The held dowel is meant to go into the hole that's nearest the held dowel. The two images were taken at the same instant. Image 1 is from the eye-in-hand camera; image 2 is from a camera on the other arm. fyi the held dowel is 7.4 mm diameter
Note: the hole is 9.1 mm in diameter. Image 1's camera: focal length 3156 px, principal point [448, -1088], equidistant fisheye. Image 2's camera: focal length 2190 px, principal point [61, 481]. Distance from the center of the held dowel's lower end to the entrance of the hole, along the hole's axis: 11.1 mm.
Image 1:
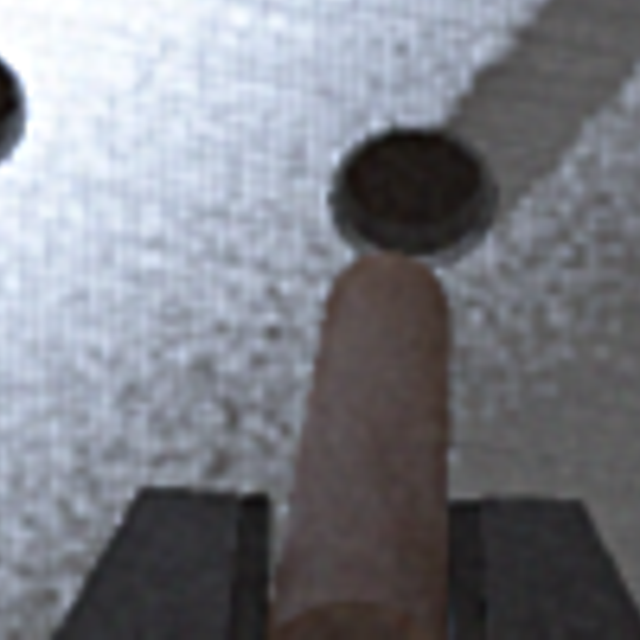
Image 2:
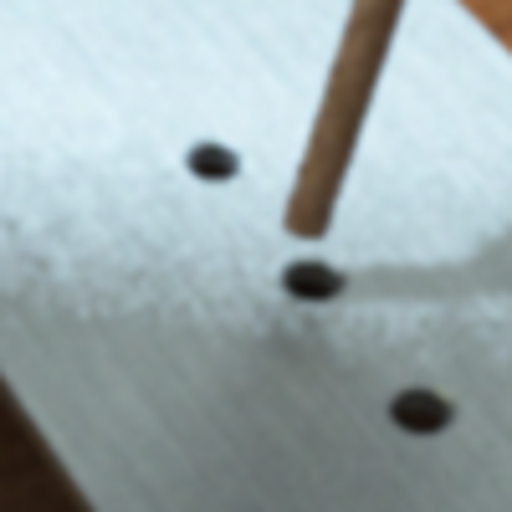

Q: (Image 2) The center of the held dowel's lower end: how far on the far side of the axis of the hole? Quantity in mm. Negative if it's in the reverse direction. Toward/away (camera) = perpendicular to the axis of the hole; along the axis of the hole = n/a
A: -0.6

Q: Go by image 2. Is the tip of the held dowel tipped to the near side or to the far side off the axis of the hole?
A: near side
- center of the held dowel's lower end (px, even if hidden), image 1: [387, 309]
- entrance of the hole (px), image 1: [413, 199]
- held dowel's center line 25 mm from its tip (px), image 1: [377, 416]
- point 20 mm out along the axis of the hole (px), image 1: [414, 351]
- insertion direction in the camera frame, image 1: [-0.01, -0.05, 1.00]
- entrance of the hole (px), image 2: [313, 278]
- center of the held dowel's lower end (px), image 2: [303, 228]
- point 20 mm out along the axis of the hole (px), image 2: [326, 185]
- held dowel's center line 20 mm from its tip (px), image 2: [340, 116]
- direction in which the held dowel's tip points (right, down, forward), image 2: [-0.20, 0.73, 0.65]
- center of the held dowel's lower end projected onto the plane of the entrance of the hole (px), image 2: [296, 278]
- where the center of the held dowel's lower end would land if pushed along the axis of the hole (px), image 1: [387, 227]
